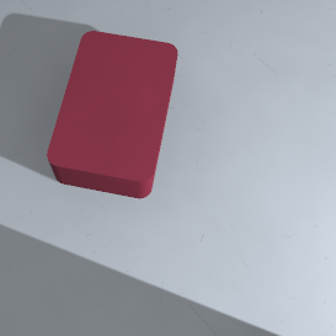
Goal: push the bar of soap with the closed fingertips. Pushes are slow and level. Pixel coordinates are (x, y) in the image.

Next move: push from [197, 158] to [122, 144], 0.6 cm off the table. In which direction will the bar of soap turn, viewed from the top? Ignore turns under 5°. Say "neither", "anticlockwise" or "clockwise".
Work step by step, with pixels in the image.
In the image, it goes mostly left.
The center of mass is at [116, 113]. Projected to the push's height, it's at [116, 118].
The push's line passes below the center of mass.
Pushing left, below the center of mass, turns it clockwise.
Answer: clockwise
